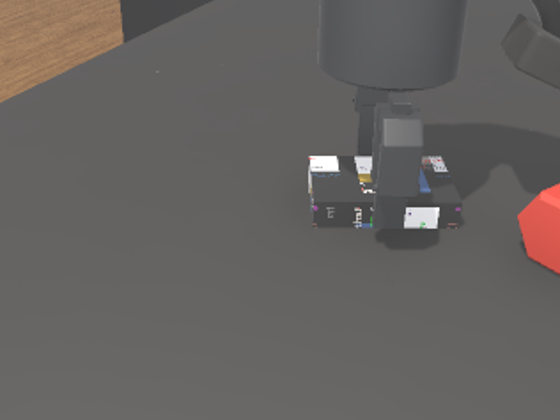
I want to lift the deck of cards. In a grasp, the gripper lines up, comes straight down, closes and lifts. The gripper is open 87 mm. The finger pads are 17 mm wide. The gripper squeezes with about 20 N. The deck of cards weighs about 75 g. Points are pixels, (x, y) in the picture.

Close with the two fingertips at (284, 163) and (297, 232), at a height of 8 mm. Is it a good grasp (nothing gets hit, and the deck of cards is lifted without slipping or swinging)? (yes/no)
no
